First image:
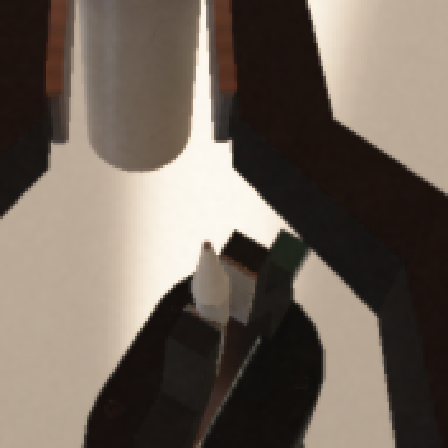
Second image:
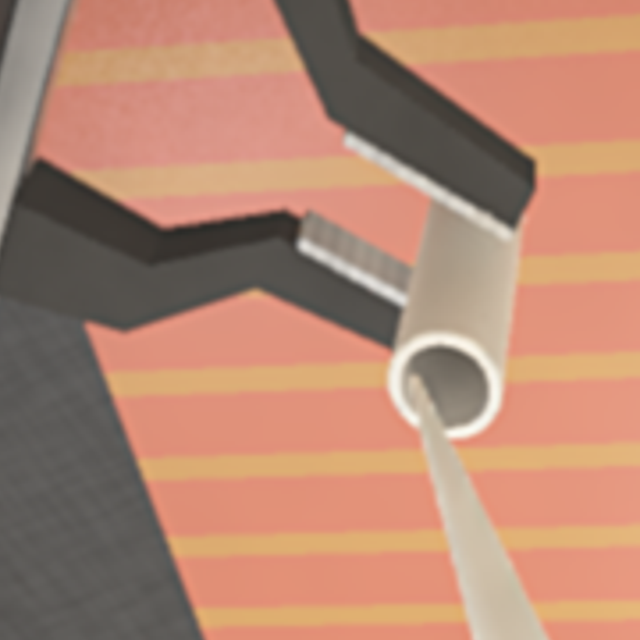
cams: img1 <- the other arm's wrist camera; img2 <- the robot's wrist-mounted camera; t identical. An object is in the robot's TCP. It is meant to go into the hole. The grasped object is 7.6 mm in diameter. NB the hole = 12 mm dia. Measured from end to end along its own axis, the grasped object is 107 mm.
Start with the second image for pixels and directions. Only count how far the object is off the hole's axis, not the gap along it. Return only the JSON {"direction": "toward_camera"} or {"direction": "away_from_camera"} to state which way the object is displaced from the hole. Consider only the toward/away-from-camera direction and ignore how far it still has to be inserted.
{"direction": "toward_camera"}
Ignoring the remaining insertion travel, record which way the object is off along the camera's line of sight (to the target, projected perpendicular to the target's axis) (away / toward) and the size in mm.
Toward, 11.8 mm
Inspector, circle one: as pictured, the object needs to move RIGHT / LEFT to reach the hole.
Right
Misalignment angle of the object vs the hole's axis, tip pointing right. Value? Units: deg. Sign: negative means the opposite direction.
-18
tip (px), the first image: (207, 245)
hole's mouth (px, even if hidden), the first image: (138, 126)
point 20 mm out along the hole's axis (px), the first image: (138, 197)
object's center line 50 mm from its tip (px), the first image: (211, 285)
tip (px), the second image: (414, 381)
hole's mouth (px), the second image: (445, 387)
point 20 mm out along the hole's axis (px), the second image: (430, 469)
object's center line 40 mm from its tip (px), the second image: (498, 608)
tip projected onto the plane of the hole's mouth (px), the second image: (432, 293)
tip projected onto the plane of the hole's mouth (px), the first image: (215, 170)
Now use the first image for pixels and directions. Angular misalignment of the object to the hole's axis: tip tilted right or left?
left
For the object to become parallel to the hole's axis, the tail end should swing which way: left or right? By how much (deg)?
left, 3 deg
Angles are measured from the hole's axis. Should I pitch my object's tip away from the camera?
Yes.
